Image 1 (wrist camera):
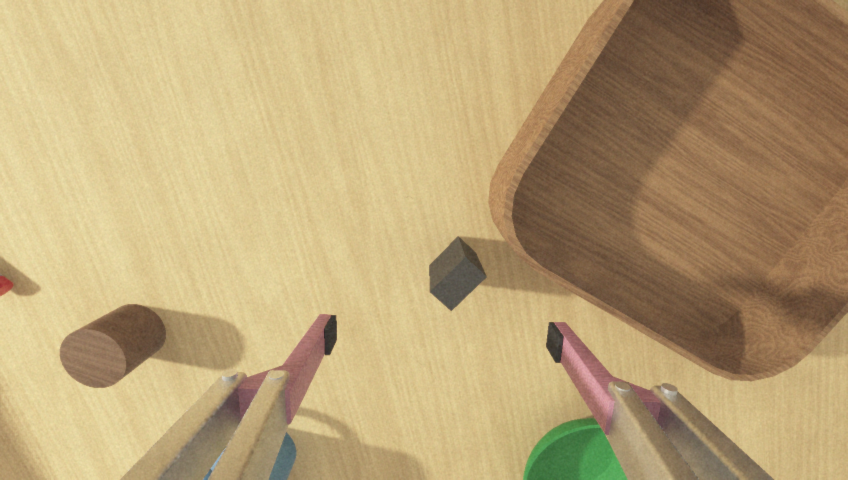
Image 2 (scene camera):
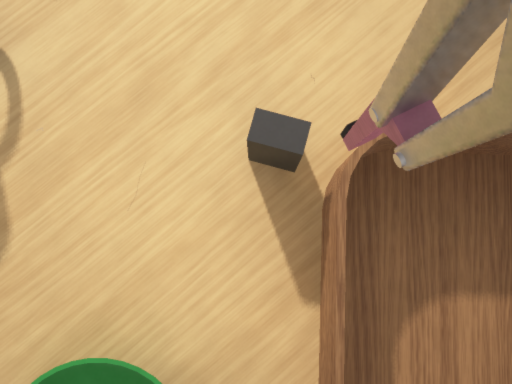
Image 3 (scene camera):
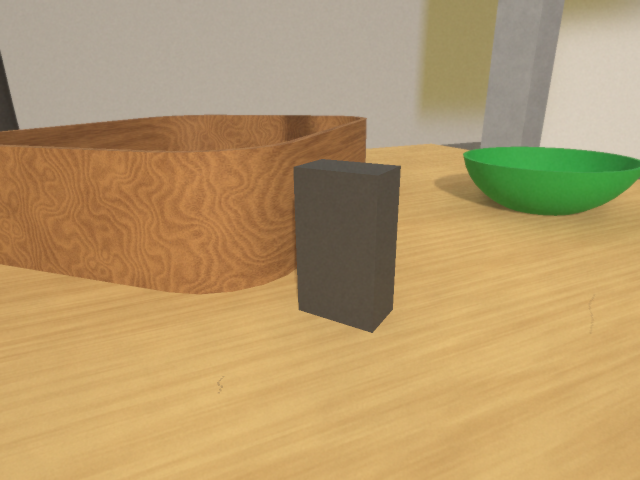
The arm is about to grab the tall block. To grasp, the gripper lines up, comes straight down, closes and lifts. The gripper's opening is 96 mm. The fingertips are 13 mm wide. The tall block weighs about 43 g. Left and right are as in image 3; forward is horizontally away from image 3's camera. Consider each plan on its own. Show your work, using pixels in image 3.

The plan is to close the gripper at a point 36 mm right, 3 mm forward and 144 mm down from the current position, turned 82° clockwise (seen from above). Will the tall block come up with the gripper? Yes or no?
Open fingertips: (297, 316) and (515, 278)
Their height above the table: 15 mm
Way in: clear.
The fingers overlap it by 49 mm from their tips.
They only catch its edge, so the first finger pushes it aside.
Answer: No

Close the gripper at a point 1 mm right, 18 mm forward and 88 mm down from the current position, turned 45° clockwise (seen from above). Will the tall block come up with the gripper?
Open fingertips: (229, 167) and (382, 135)
Their height above the table: 71 mm
Way in: clear.
Between the pads: nothing. They close 7 mm short of it.
Answer: No
